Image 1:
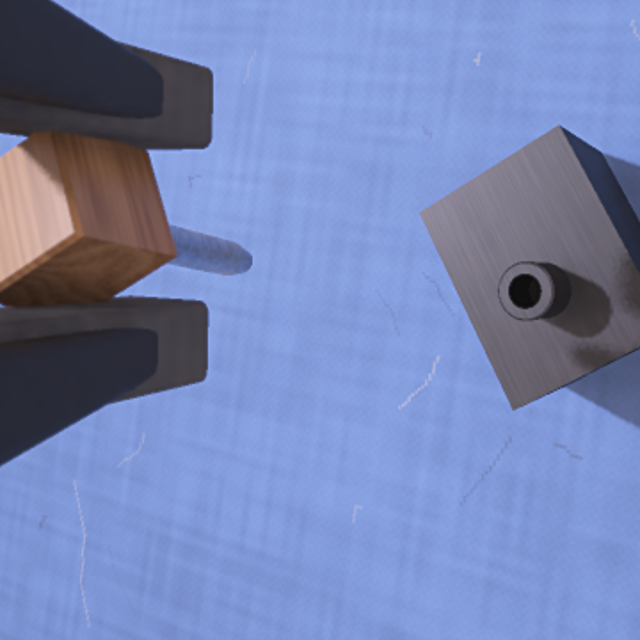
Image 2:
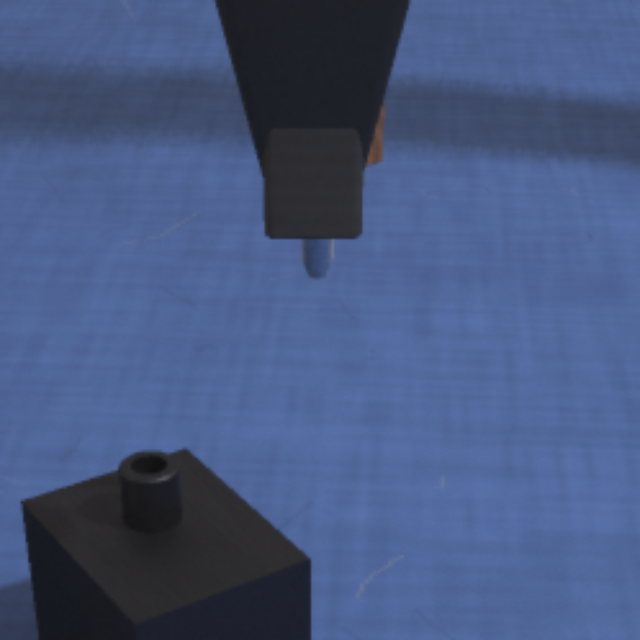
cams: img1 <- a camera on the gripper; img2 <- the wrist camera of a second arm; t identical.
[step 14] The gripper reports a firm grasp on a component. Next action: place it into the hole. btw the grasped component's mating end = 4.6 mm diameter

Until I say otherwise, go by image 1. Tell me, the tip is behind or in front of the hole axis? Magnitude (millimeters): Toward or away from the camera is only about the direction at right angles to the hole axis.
27 mm behind
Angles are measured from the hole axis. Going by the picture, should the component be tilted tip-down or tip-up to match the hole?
tip-up
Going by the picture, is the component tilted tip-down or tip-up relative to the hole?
tip-down
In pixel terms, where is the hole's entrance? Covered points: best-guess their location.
(524, 291)
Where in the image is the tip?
(243, 262)
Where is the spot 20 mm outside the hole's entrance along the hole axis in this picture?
(476, 293)
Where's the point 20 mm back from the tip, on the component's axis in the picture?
(119, 232)
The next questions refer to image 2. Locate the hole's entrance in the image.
(148, 464)
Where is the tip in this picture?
(317, 273)
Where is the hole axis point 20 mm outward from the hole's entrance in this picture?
(140, 356)
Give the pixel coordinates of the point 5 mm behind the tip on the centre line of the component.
(317, 245)
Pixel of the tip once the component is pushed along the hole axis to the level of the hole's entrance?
(317, 471)
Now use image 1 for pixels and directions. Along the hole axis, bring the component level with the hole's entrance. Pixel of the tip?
(381, 266)
